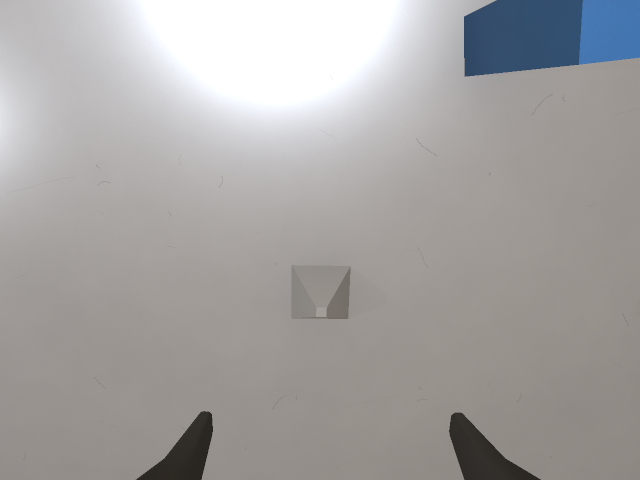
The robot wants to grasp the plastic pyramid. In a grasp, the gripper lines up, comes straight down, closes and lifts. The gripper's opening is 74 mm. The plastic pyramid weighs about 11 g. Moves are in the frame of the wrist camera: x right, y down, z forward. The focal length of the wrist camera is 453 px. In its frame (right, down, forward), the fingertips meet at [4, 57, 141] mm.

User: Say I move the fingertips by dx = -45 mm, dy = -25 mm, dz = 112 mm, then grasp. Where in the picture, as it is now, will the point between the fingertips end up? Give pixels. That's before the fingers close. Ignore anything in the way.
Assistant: [246, 297]

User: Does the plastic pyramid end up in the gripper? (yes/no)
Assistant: no
